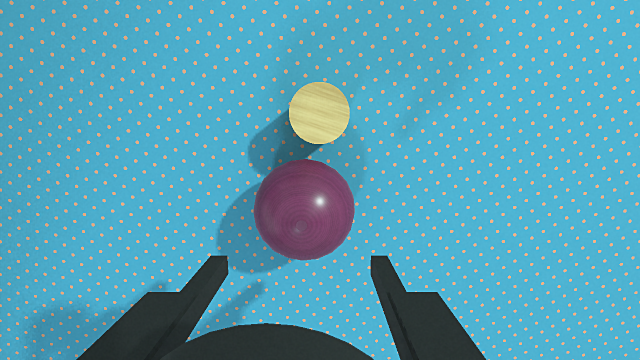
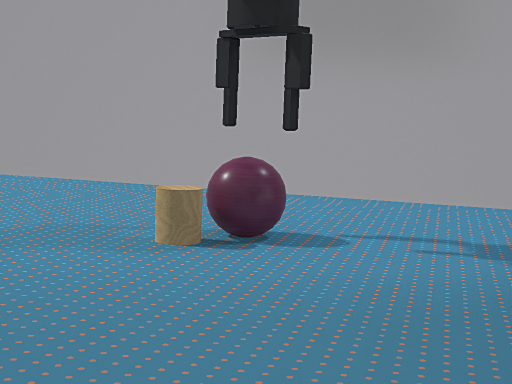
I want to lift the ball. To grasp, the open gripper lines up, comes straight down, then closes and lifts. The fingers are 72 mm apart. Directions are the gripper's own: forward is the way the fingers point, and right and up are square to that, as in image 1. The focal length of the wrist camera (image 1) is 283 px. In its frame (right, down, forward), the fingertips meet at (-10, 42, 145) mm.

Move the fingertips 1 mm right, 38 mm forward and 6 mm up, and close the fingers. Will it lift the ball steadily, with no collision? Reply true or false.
false

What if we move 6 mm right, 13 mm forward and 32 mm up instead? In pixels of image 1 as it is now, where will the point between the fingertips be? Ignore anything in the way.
(311, 196)

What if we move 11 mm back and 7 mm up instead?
(297, 259)

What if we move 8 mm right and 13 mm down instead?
(315, 286)

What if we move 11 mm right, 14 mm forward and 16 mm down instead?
(321, 277)

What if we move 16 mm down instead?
(299, 291)

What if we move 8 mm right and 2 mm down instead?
(314, 266)

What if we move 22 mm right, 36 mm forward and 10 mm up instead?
(338, 222)
